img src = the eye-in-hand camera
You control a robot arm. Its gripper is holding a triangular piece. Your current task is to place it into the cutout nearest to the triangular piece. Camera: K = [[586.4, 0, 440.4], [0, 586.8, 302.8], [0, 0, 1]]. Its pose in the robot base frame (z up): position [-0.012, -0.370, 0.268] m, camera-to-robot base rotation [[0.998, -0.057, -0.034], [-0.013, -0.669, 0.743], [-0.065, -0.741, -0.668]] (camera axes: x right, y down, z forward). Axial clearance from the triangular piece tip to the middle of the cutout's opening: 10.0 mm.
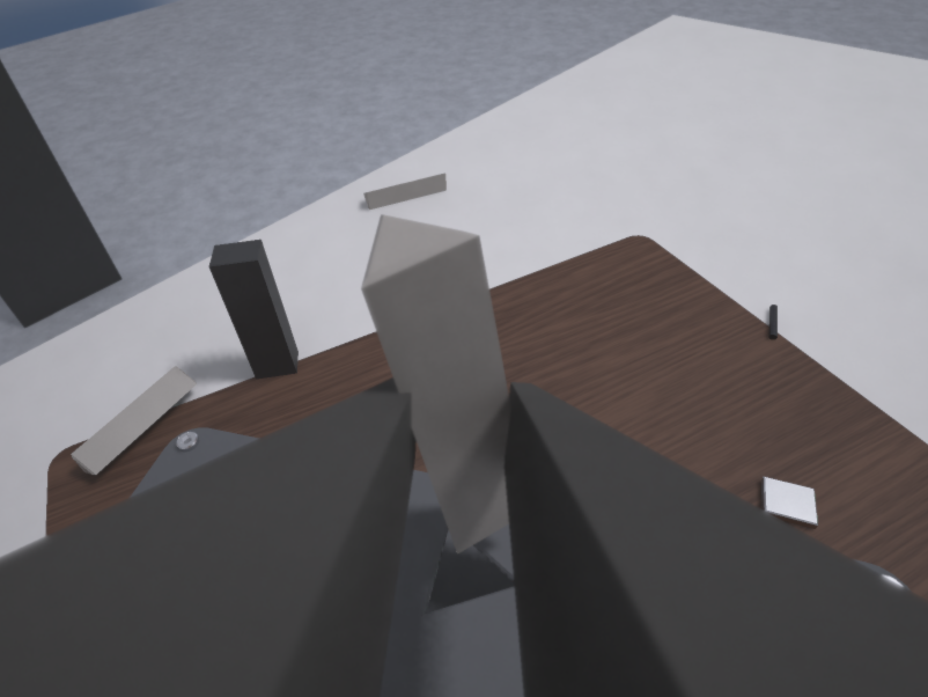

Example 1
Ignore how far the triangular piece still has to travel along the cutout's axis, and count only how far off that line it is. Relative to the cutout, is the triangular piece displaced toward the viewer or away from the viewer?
Away from the viewer

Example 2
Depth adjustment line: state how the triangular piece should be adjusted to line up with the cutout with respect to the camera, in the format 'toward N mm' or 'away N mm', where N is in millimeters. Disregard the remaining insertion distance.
toward 6.9 mm

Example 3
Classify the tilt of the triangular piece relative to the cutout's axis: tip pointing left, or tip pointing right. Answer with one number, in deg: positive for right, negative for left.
7

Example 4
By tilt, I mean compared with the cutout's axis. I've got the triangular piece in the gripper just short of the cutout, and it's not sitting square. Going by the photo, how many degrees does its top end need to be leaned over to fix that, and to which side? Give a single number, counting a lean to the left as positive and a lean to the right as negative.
-7°

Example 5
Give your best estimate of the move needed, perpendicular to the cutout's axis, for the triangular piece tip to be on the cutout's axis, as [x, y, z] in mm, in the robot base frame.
[-4.7, -6.9, 0.0]

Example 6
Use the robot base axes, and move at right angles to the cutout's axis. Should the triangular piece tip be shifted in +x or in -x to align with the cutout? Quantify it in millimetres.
-x, 4.7 mm

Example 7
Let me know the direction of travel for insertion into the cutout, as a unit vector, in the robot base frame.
[0.00, 0.00, -1.00]

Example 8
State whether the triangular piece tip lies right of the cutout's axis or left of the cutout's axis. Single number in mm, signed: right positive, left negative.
4.7

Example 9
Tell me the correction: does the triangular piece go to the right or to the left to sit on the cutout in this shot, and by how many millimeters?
To the left, 4.7 millimeters

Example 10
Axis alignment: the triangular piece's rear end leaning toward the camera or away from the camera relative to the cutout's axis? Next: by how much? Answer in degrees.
Away, 2°

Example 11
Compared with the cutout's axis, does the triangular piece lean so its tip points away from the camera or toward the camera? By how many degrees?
Toward, 2°

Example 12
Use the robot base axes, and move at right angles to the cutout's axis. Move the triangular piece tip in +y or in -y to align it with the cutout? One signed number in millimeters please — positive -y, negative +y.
6.9

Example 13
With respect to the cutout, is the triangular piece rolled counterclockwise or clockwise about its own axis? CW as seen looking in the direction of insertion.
Counterclockwise

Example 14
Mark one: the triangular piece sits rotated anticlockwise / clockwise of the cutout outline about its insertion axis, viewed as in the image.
anticlockwise

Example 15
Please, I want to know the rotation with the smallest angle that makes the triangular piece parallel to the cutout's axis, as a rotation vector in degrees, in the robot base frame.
[2, 7, 0]

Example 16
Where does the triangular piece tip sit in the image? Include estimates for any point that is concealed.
x=483, y=515

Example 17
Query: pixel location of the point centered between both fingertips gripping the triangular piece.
x=462, y=419

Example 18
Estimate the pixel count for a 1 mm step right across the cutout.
4.7

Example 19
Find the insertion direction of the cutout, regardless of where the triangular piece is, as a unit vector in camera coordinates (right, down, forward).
[0.07, 0.74, 0.67]

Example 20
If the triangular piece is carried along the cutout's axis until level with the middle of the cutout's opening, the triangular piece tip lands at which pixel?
x=483, y=538

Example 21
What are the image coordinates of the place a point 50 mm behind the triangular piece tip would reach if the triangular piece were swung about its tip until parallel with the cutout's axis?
x=477, y=352

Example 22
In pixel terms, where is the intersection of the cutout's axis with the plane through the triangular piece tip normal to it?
x=462, y=549

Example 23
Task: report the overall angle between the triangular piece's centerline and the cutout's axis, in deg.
8°
